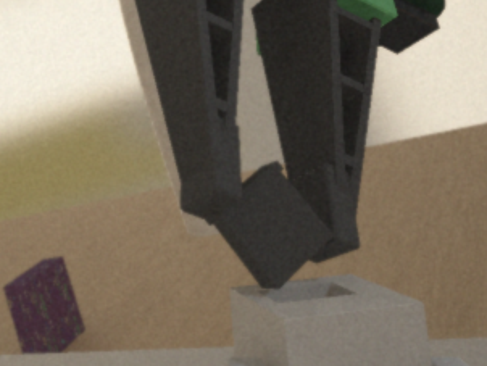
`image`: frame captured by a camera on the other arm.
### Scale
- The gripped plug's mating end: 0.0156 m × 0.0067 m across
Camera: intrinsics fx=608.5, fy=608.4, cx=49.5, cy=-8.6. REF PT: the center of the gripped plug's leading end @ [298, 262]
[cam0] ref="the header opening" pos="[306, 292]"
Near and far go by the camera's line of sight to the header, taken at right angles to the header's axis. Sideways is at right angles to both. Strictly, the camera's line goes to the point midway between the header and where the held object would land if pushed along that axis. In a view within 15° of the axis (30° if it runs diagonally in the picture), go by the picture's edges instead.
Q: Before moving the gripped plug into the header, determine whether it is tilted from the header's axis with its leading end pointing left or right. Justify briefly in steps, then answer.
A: Leading end at [298, 262]
10 mm back along its center line: [262, 217]
If it were straight, that would be at [292, 207]
The difference has a component of 31.1 px left
At about 5.48 px/mm, that's 31.1 / 5.48 = 5.7 mm
Its back end leans asin(5.7 / 10) = 35° that way, so its leading end points right
Answer: Right
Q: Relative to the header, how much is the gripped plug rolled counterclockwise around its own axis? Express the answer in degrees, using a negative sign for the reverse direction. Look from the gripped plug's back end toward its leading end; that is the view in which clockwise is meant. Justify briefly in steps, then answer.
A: Across its leading end, its midline runs from [270, 290] to [324, 237]
Matched to the header, that would run from [270, 290] to [324, 237]
So it's rolled about 0°
Answer: 0
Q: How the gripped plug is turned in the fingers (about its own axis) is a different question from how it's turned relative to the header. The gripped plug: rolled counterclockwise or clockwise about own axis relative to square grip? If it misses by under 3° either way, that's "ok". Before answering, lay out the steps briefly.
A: Across its leading end, its midline runs from [270, 290] to [324, 237]
Square in the fingers, that would run from [279, 288] to [315, 239]
So it's rolled about 21° clockwise
Answer: Clockwise
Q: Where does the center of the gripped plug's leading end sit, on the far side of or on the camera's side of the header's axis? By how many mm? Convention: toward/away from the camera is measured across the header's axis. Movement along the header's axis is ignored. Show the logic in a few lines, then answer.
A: Leading end at [298, 262], header at [306, 292]
Gap along the axis ≈ 4.8 mm
Pushed straight in, it lands at [301, 289]
Its miss has a component of 2.3 px away from the camera
Scale that way ≈ 1.64 px/mm
Offset = 2.3 / 1.64 = 1.4 mm
Answer: Far side, 1.4 mm
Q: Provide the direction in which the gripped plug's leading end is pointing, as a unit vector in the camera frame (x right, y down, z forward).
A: [0.59, 0.76, -0.27]
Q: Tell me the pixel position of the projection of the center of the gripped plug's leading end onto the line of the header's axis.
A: [303, 265]
